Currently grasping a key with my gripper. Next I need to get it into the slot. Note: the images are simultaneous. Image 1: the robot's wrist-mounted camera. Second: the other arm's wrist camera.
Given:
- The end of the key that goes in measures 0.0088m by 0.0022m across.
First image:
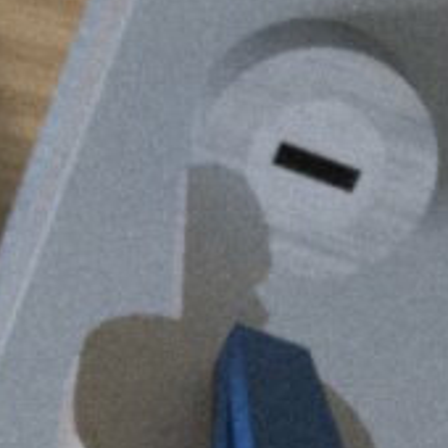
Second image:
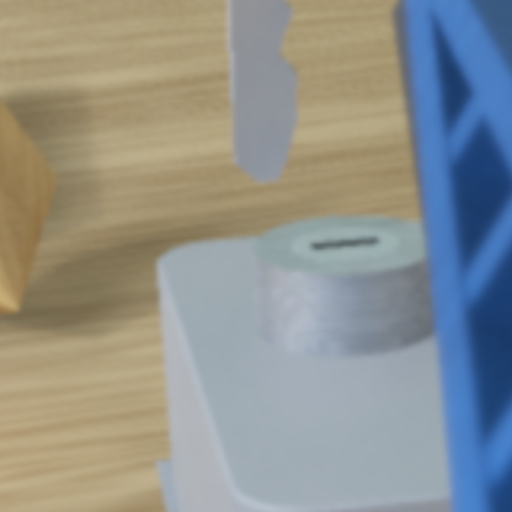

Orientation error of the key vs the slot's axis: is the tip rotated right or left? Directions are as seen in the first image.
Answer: Right

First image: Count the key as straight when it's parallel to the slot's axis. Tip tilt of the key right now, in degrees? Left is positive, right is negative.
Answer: -4.6°

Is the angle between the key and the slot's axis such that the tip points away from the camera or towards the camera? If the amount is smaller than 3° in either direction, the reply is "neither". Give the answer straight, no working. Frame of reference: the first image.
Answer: Towards

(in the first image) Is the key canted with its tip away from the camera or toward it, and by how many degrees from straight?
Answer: Tip toward the camera, 7.5°

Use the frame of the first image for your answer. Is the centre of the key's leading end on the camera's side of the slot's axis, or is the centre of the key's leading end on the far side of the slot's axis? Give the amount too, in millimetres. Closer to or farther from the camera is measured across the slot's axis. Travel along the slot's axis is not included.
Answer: 5.1 mm to the camera's side

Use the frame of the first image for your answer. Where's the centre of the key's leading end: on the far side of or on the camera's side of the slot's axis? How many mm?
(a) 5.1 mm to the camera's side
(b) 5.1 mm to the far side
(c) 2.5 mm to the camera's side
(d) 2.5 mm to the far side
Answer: a

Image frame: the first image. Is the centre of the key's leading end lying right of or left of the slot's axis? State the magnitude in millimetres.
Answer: 9.2 mm left
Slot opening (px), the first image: (316, 167)
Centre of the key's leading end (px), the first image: (225, 177)
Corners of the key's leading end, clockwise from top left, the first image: (217, 163), (242, 172), (233, 191), (208, 181)
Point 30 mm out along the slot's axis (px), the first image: (351, 284)
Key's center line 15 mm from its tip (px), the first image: (225, 257)
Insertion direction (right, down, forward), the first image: [-0.07, -0.44, 0.89]
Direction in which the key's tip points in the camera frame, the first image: [-0.02, -0.57, 0.82]
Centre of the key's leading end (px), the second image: (266, 178)
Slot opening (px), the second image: (345, 243)
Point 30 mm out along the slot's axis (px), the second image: (336, 29)
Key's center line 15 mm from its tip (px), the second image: (264, 74)
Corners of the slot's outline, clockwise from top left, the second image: (309, 244), (376, 237), (380, 243), (313, 250)
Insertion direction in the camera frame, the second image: [0.05, 0.94, 0.35]
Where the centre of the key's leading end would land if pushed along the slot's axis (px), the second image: (270, 253)
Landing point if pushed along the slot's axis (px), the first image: (220, 141)

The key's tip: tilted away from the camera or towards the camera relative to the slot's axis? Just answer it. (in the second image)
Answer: Away

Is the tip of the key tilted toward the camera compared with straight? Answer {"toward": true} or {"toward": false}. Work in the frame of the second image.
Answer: {"toward": false}
